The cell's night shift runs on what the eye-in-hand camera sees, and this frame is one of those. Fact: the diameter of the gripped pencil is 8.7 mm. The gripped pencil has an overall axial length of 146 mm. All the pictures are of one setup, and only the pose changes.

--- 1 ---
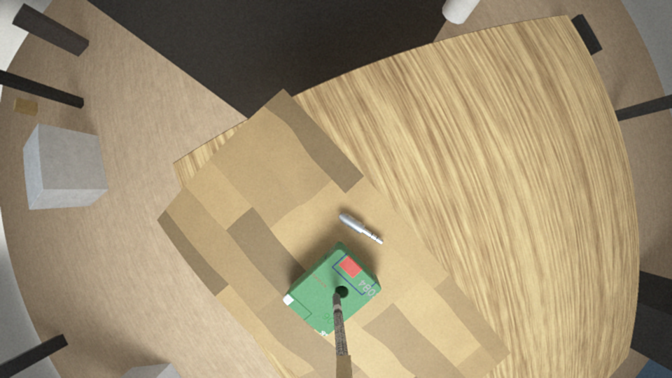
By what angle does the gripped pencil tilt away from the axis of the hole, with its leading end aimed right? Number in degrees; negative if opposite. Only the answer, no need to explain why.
-4
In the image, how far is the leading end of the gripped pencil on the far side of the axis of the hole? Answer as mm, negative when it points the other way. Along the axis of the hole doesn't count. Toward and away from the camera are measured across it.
0.8
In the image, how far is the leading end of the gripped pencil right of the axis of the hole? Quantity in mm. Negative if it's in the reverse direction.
-6.8

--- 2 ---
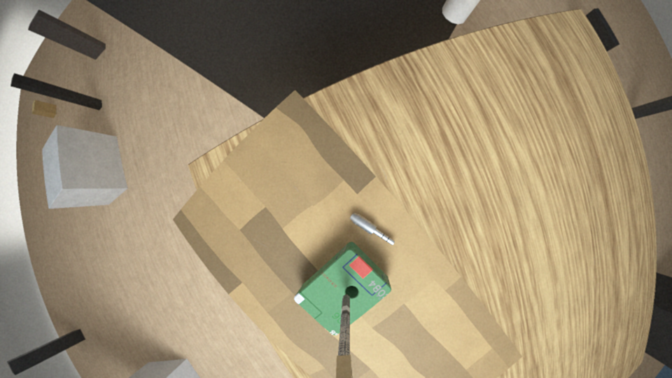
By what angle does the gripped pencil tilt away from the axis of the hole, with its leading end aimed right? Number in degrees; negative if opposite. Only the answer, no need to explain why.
-3
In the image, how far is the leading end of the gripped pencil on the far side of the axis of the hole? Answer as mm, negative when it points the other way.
2.5
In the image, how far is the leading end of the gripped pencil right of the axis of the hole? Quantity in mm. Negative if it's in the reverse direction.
-6.0
